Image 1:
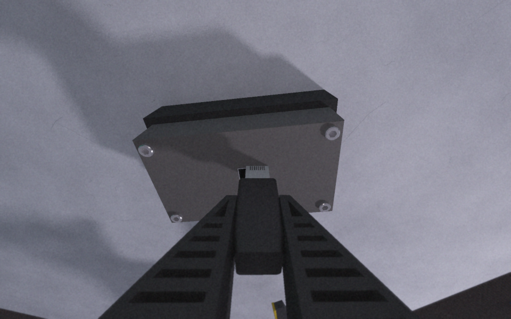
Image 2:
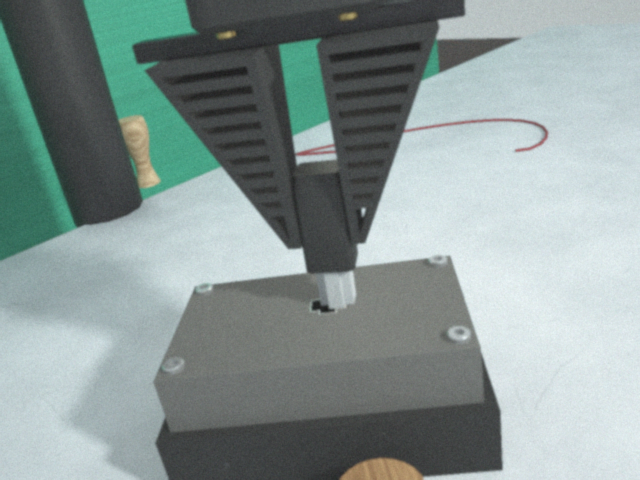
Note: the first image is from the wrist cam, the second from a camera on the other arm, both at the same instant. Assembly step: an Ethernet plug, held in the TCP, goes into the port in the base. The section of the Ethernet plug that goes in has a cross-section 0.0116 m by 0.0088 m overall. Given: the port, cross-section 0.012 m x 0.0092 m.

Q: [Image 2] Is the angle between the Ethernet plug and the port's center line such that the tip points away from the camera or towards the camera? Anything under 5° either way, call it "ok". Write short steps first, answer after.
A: Tip at (338, 300)
30 mm back along its center line: (326, 223)
If it were straight, that would be at (325, 223)
The difference has a component of 0.4 px towards the camera
At about 1.24 px/mm, that's 0.4 / 1.24 = 0.3 mm
Its back end leans asin(0.3 / 30) = 1° that way, so its tip points away from the camera
So: ok
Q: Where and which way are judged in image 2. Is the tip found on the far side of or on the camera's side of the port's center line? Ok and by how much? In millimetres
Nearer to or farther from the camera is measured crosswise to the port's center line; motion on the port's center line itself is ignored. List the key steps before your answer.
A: Image 2: tip at (338, 300), port at (328, 304)
Image 1: tip at (257, 170), port at (250, 173)
Let g be the gap along the axis, d the offset away from image 2's camera, and s the offset to the right in image 2
s ≈ 4.0 mm
In image 2 it looks 0.7 mm out along the axis: 0.85 g + 0.52 d - 0.01 s = 0.7
In image 1 it looks -1.6 mm out along the axis: 0.58 g - 0.79 d - 0.22 s = -1.6
Solving: g = 0.2 mm, d = 1.1 mm
So: 1.1 mm to the far side
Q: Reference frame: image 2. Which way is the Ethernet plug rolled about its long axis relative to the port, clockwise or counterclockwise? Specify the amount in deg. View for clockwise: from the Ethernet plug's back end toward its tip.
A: 6° clockwise
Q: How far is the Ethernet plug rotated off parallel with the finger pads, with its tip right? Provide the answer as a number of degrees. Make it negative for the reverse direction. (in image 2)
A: -1
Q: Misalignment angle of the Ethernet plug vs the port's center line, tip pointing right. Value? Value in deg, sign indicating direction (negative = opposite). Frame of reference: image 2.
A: -1
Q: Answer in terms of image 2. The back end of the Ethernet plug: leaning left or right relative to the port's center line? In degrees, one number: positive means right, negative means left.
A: 1
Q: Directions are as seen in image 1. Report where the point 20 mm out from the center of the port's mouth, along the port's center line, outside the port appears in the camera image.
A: (248, 199)
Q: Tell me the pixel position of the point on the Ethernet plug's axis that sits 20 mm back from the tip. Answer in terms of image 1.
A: (257, 196)
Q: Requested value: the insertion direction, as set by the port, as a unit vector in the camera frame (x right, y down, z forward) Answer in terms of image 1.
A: [0.00, -0.51, 0.86]
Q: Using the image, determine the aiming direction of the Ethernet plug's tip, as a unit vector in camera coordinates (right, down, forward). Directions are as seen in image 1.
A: [-0.02, -0.52, 0.86]
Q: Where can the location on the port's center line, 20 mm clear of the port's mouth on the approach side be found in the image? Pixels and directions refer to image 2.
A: (319, 254)
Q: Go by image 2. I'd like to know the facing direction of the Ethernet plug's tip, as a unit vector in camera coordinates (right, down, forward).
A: [0.15, 0.89, 0.44]
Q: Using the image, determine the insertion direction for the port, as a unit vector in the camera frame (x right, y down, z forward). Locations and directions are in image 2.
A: [0.16, 0.89, 0.43]
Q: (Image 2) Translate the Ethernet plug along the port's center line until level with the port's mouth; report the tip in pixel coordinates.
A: (338, 300)
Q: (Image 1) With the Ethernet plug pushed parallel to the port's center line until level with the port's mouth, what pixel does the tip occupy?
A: (257, 170)
